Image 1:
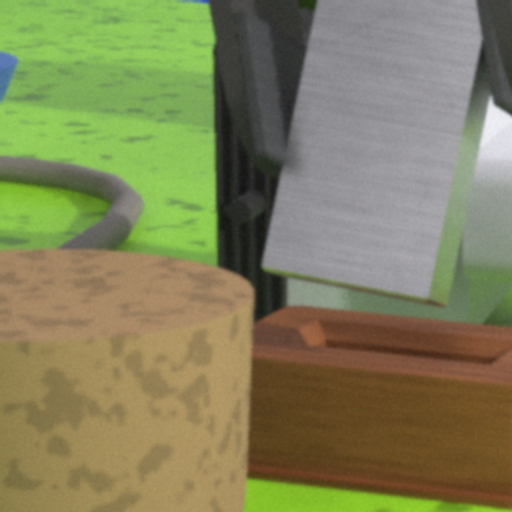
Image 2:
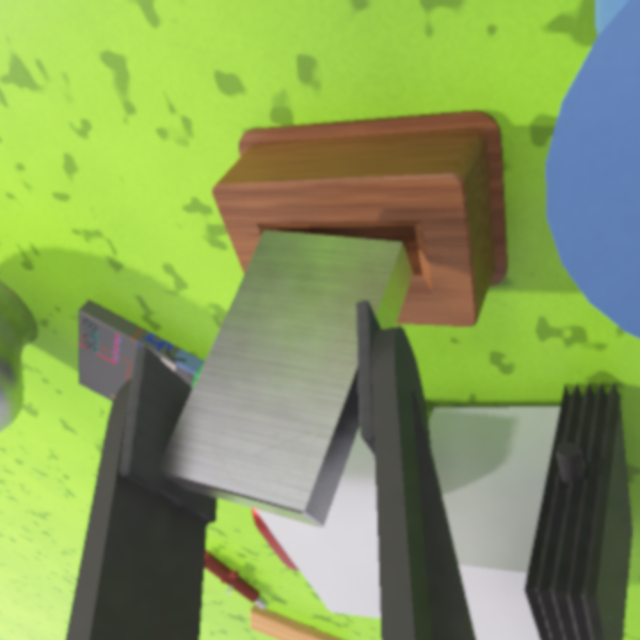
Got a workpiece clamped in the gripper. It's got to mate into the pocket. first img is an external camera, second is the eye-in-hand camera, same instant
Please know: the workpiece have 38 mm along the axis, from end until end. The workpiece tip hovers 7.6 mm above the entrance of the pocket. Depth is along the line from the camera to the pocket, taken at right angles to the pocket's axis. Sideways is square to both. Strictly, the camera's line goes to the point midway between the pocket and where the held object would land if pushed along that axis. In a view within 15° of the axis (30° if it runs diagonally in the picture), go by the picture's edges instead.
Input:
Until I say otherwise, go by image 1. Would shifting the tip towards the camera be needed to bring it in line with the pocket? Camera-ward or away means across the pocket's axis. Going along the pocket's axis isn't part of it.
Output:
No

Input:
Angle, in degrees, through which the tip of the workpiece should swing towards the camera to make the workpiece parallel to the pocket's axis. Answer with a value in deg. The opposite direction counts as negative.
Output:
-16.4

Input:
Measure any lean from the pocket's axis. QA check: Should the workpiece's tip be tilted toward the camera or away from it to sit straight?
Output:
The tip should be tilted 16.4° away from the camera.

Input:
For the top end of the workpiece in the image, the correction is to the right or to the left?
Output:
left
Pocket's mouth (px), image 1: x=401, y=341
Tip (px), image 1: x=354, y=289
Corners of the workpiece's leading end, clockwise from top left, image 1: x=261, y=269, x=427, y=301, x=446, y=308, x=284, y=277
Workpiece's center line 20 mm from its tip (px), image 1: x=388, y=126
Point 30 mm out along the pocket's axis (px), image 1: x=402, y=97
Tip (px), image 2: x=338, y=250
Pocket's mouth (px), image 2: x=344, y=258
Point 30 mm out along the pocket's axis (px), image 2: x=264, y=392
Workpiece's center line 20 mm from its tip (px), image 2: x=288, y=375
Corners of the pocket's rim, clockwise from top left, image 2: x=271, y=234, x=410, y=233, x=419, y=283, x=287, y=280
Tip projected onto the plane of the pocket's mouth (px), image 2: x=356, y=220
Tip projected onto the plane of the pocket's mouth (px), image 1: x=354, y=350
